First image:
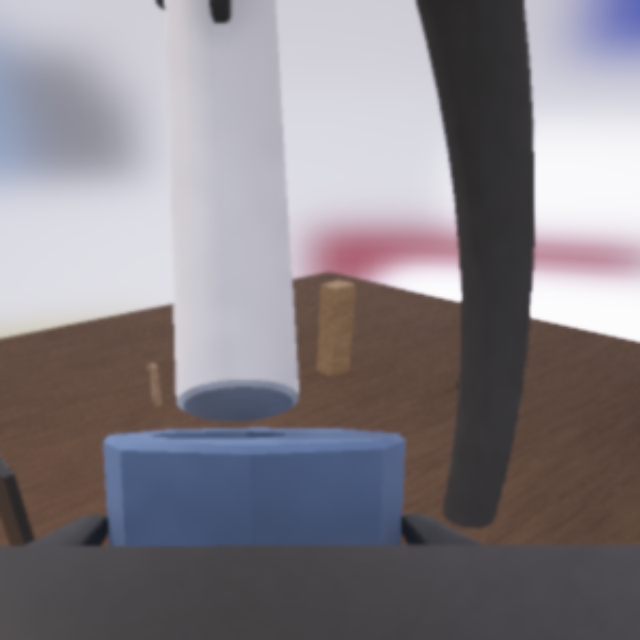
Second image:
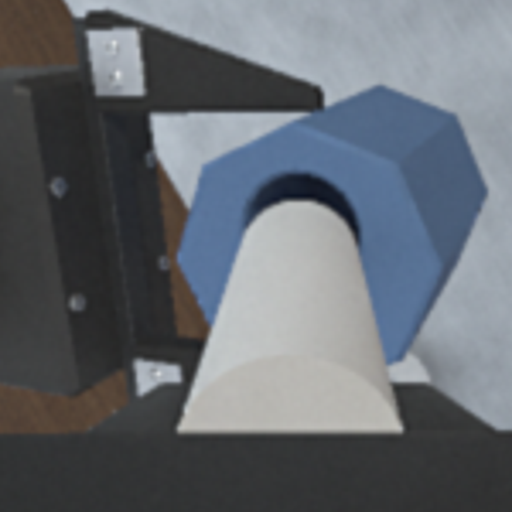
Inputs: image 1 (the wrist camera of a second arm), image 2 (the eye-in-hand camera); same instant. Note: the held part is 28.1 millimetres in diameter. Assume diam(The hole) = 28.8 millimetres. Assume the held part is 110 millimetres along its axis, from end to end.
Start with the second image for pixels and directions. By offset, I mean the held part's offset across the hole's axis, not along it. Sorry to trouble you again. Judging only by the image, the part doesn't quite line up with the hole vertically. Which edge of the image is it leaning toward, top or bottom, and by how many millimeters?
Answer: Bottom, 4.4 mm

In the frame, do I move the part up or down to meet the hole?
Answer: up

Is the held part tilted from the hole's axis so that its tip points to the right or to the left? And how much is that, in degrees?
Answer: 18° left

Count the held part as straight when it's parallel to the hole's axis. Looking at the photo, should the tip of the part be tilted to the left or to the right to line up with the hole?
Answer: To the right.

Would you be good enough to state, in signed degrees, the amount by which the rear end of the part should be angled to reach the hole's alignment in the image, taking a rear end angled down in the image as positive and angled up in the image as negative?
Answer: +4°

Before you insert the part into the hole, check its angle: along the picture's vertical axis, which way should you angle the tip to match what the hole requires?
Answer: Up

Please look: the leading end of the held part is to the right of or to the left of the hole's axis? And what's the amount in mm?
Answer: 1.9 mm right

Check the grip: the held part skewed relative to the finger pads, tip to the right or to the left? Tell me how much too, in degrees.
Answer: 0°
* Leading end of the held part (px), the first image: [238, 405]
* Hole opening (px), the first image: [218, 434]
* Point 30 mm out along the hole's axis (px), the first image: [216, 296]
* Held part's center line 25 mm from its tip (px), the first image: [233, 303]
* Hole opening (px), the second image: [299, 233]
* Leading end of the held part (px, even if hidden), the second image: [298, 258]
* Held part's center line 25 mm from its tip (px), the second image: [297, 285]
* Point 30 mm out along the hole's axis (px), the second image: [255, 268]
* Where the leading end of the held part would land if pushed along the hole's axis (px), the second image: [307, 251]
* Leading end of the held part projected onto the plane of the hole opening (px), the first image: [238, 434]
